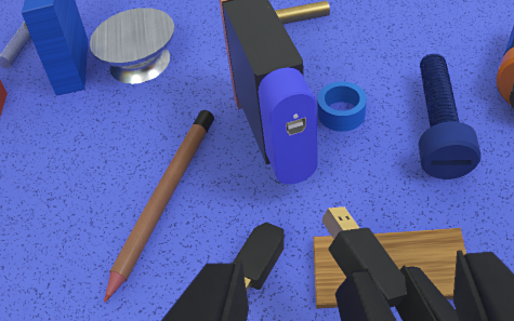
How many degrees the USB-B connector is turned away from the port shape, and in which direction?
30° clockwise
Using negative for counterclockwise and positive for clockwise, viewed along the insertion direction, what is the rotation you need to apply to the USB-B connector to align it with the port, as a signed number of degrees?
-30°
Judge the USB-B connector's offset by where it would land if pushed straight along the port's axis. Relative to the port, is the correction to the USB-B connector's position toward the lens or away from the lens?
Away from the lens
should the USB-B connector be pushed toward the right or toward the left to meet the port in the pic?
toward the right
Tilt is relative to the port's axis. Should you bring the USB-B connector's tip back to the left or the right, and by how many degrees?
The right, 7°
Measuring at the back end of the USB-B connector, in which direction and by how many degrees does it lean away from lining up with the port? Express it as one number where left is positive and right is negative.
-7°
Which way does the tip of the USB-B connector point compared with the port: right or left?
Left
